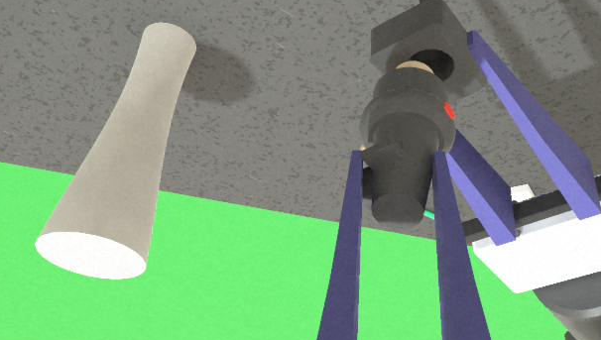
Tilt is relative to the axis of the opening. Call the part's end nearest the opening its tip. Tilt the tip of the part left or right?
Left
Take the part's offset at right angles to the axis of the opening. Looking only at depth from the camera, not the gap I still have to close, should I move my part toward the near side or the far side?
Toward the near side.
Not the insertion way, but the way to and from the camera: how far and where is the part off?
1 mm too far from the camera
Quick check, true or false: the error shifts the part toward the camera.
False
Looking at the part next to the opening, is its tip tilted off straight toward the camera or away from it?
Its tip is tilted off away from the camera.
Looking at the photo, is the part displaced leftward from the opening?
Yes
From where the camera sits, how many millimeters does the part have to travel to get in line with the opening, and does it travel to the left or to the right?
6 mm, to the right
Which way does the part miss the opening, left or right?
left
